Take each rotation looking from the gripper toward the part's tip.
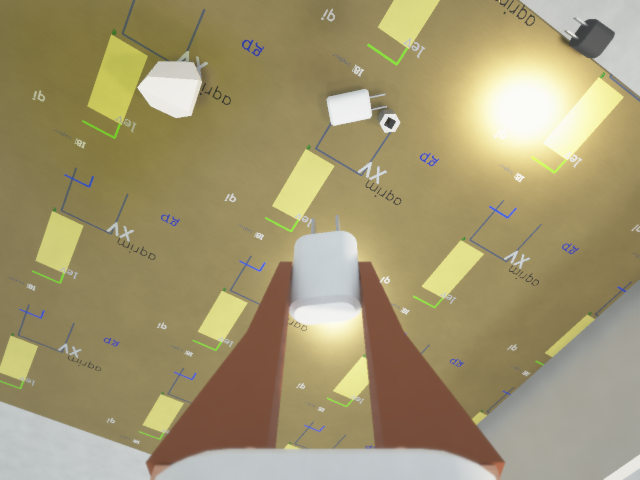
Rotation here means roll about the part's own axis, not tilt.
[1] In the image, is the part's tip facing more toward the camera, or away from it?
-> away

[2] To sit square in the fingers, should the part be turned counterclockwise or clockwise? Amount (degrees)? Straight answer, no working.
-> clockwise, 10 degrees
